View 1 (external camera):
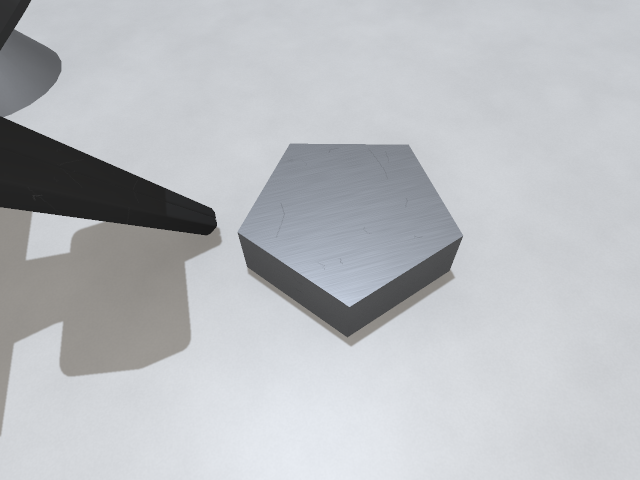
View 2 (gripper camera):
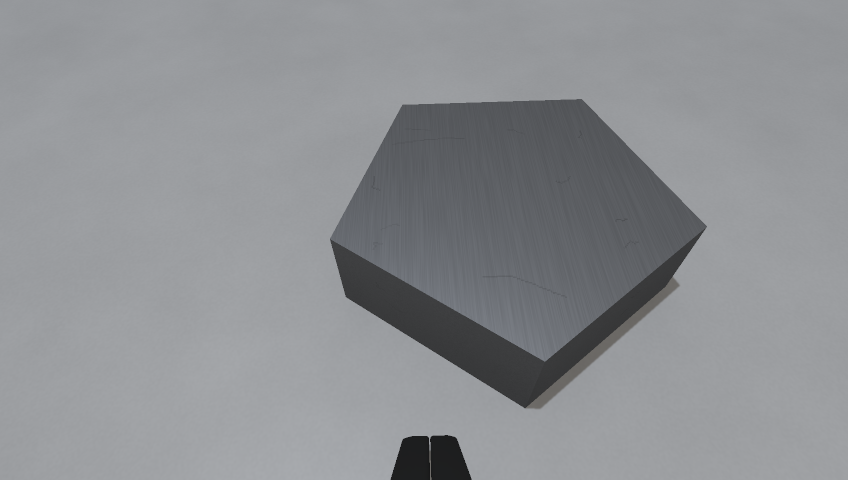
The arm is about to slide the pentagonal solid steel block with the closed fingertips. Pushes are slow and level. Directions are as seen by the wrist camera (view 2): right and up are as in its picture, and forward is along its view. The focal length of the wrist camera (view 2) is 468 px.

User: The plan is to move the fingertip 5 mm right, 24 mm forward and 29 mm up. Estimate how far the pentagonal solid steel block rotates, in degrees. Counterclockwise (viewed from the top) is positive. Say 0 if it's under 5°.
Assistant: -6
